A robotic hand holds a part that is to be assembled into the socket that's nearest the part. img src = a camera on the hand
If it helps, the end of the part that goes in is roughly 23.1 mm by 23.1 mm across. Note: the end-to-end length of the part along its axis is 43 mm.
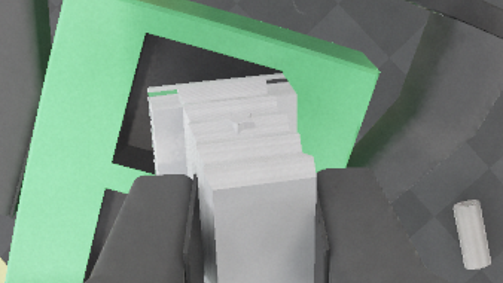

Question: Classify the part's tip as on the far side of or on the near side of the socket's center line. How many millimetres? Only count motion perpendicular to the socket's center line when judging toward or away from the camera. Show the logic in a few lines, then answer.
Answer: Tip at (213, 127), socket at (195, 117)
Gap along the axis ≈ 2.6 mm
Pushed straight in, it lands at (213, 123)
Its miss has a component of 5.2 px to the far side
Scale that way ≈ 5.18 px/mm
Offset = 5.2 / 5.18 = 1.0 mm
So: far side, 1.0 mm
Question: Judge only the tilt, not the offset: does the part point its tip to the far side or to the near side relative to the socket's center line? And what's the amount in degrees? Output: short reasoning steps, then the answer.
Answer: Tip at (213, 127)
30 mm back along its center line: (246, 213)
If it were straight, that would be at (213, 189)
The difference has a component of 23.8 px to the far side
At about 6.34 px/mm, that's 23.8 / 6.34 = 3.8 mm
Its tail end leans asin(3.8 / 30) = 7° that way, so its tip points to the near side
So: near side, 7°
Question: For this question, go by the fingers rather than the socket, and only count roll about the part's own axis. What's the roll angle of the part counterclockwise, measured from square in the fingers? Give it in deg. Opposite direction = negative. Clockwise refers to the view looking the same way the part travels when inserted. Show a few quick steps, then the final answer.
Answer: Across its tip, its midline runs from (166, 133) to (260, 122)
Square in the fingers, that would run from (166, 133) to (260, 122)
So it's rolled about 0°
So: 0
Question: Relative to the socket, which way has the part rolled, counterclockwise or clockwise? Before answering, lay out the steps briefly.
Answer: Across its tip, its midline runs from (166, 133) to (260, 122)
Matched to the socket, that would run from (167, 118) to (257, 137)
So it's rolled about 20° counterclockwise
So: counterclockwise
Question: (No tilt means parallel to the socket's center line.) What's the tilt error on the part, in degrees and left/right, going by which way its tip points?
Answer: 10° left
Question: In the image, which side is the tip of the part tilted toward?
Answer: Left
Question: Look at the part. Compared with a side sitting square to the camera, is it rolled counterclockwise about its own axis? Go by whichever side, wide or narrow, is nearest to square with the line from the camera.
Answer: no
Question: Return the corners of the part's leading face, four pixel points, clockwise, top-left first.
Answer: (162, 88), (259, 78), (261, 164), (169, 175)
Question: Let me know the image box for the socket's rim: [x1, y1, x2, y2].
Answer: [111, 32, 283, 197]
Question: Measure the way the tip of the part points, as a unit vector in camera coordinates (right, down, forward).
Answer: [-0.19, -0.48, 0.86]
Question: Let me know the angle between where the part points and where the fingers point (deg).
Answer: 12°
